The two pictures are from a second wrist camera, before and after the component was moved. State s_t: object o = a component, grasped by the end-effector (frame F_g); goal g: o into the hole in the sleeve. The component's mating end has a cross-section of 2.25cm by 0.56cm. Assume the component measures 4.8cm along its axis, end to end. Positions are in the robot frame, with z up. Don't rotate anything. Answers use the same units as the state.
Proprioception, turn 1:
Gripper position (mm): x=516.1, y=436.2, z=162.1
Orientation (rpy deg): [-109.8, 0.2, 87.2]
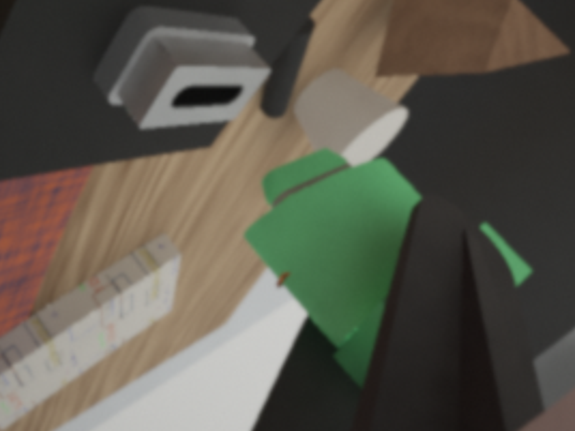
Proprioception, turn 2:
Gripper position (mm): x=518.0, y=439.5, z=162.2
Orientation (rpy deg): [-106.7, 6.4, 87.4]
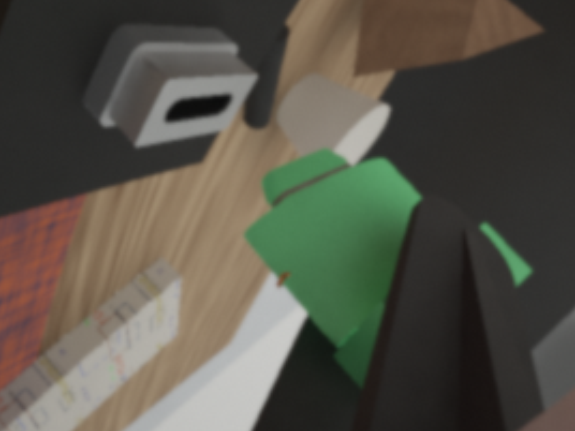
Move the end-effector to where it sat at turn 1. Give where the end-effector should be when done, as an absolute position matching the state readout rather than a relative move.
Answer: x=516.1, y=436.2, z=162.1
